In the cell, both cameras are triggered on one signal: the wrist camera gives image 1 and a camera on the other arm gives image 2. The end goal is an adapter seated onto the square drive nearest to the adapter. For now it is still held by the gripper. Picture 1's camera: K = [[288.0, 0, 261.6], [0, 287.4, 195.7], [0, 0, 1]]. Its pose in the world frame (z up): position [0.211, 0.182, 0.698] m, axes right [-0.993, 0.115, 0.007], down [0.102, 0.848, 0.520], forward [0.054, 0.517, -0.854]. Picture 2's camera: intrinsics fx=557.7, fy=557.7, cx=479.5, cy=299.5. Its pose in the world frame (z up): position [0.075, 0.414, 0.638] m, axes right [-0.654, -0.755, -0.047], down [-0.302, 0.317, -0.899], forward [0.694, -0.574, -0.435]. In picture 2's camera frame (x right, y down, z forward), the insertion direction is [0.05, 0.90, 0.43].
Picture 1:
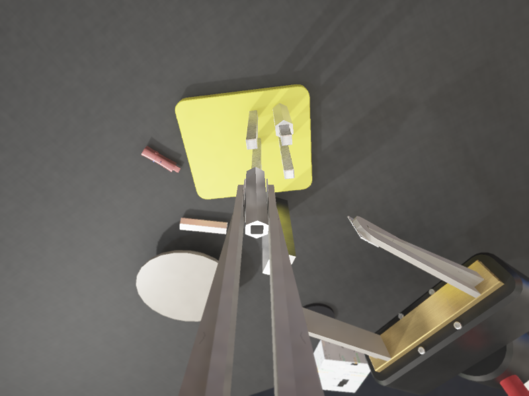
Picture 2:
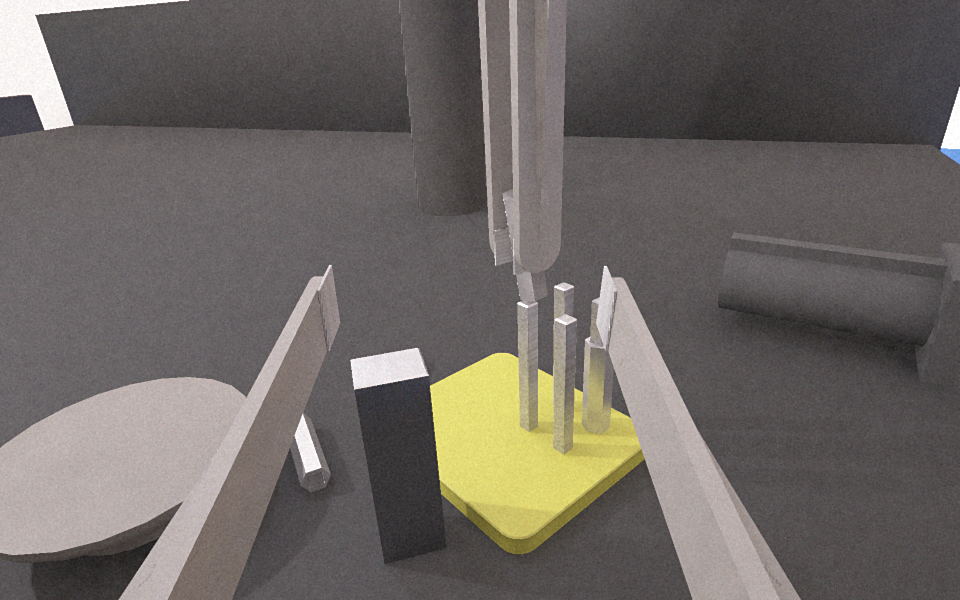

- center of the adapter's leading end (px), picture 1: [255, 175]
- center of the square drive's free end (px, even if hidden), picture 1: [256, 178]
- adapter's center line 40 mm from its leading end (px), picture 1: [256, 222]
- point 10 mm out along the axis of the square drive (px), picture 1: [256, 185]
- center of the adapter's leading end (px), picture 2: [533, 293]
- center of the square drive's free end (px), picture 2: [527, 302]
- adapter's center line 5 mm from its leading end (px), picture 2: [531, 283]
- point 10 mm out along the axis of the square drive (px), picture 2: [527, 280]
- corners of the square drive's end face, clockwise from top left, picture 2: [518, 302], [527, 298], [536, 301], [527, 306]
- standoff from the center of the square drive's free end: 0.0024 m
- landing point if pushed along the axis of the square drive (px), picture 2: [533, 299]
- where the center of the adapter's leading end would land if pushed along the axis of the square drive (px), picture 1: [255, 173]
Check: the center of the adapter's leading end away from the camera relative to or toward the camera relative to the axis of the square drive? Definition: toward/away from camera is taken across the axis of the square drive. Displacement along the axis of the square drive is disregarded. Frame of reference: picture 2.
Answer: away
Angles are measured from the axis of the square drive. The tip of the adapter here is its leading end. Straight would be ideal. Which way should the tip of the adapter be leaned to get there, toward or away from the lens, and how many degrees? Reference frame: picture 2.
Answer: Toward the lens, 8°
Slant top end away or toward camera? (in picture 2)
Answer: away
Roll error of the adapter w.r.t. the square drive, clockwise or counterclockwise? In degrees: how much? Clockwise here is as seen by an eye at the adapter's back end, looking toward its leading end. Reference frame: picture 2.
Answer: clockwise, 9°
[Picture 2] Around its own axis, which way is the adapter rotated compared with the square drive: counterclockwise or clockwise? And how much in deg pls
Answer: clockwise, 9°
